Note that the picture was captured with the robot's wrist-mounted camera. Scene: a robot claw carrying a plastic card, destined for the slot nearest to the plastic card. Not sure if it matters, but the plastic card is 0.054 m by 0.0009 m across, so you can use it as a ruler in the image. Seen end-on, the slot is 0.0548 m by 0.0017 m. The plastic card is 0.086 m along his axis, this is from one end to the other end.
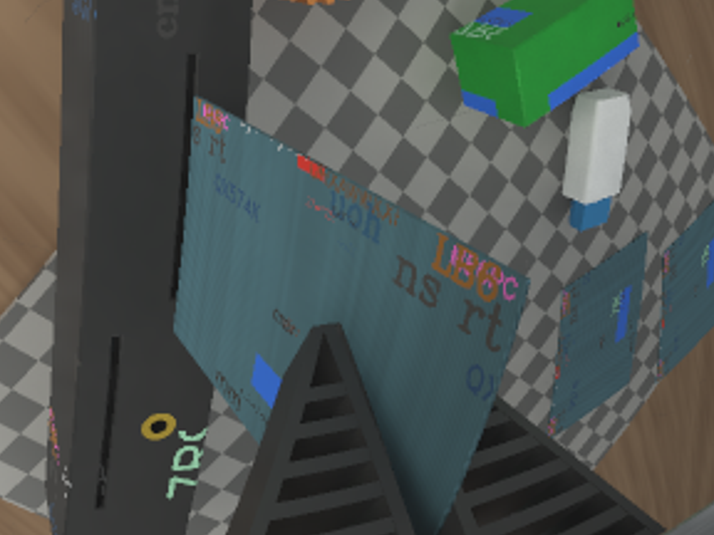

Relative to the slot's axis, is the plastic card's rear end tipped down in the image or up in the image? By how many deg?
Down, 1 deg
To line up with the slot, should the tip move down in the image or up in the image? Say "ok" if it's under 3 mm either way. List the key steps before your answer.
Tip at (186, 220), slot at (185, 184)
Gap along the axis ≈ 2.7 mm
Pushed straight in, it lands at (182, 216)
Its miss has a component of 32.1 px down in the image
Scale that way ≈ 4.43 px/mm
Offset = 32.1 / 4.43 = 7.2 mm
=> Up
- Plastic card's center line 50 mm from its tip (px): (313, 341)
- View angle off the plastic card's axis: 34 deg
